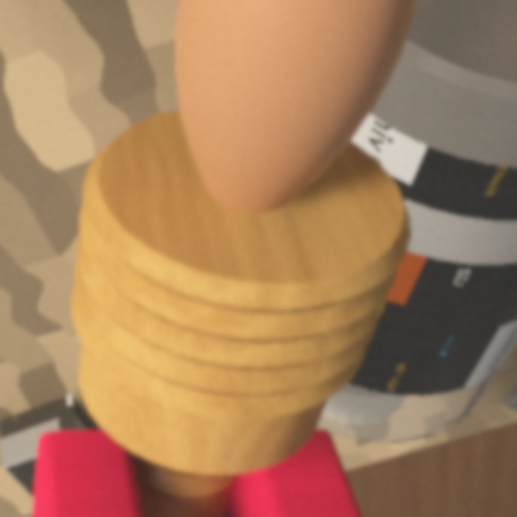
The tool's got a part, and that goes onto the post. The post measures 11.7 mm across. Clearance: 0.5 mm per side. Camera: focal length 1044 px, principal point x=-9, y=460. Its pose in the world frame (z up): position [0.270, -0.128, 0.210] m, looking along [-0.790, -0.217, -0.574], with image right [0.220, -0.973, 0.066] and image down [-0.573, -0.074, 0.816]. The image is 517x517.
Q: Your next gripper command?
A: It's lined up and straight, so push it straight on.

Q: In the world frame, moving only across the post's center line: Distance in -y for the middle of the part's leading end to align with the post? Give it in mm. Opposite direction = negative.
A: 0.2

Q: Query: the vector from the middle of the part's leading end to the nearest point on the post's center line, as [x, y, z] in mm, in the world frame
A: [0.0, -0.2, -0.3]

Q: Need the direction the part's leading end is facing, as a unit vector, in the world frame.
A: [-0.98, -0.19, 0.10]
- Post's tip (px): x=184, y=443
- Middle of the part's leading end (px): x=199, y=384
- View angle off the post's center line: 43 degrees
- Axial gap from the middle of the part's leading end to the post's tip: 8.8 mm
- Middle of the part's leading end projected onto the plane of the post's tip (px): x=183, y=445
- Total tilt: 0 degrees
